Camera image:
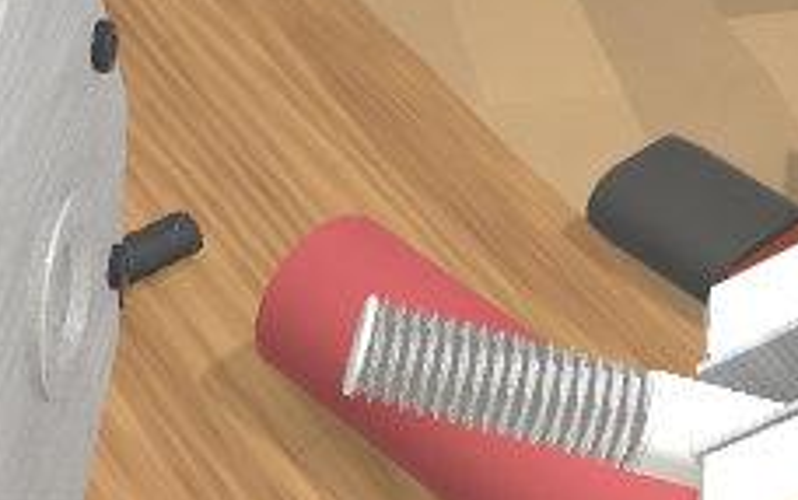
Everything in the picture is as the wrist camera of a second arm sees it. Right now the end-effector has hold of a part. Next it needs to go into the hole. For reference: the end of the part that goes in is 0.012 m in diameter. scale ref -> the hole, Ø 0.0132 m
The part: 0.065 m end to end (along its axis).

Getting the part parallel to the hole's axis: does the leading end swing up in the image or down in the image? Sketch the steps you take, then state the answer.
Leading end at (355, 344)
30 mm back along its center line: (613, 413)
If it were straight, that would be at (625, 379)
The difference has a component of 35.8 px down in the image
At about 9.02 px/mm, that's 35.8 / 9.02 = 4.0 mm
Its tail end leans asin(4.0 / 30) = 8° that way, so its leading end points up in the image
Final answer: Down

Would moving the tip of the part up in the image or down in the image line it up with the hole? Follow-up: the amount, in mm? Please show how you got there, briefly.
Leading end at (355, 344), hole at (72, 296)
Gap along the axis ≈ 32.2 mm
Pushed straight in, it lands at (73, 309)
Its miss has a component of 11.9 px down in the image
Scale that way ≈ 8.91 px/mm
Offset = 11.9 / 8.91 = 1.3 mm
Final answer: Up, 1.3 mm

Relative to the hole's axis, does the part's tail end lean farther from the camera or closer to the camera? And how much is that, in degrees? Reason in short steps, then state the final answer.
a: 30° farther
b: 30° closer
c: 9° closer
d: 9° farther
If it were straight, the part would be seen about 85° from end-on
It's seen about 94° from end-on
Its tail end leans 94 - 85 = 9° farther from the camera, so its leading end points closer to the camera
Final answer: d

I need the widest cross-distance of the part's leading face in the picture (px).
103 px

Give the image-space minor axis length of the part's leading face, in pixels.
6 px

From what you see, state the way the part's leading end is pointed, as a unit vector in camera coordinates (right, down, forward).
[-0.97, -0.25, -0.06]

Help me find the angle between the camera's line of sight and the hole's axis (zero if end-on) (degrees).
77°
